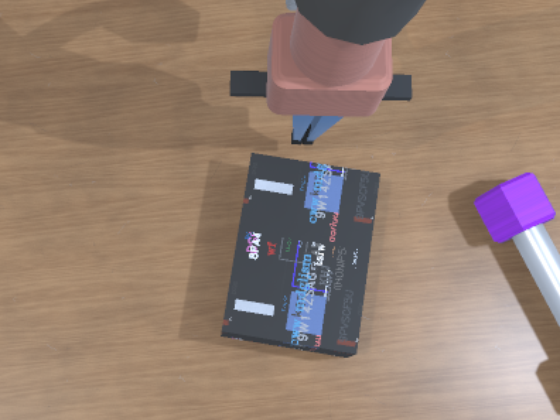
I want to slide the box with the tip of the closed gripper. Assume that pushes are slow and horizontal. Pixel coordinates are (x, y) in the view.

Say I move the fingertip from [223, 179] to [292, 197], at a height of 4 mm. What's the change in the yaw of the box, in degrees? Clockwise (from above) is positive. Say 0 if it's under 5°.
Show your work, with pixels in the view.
In the view, it goes mostly right.
The center of mass is at [299, 256].
The push's line passes above the center of mass.
Pushing right, above the center of mass, turns it clockwise.
Answer: 25
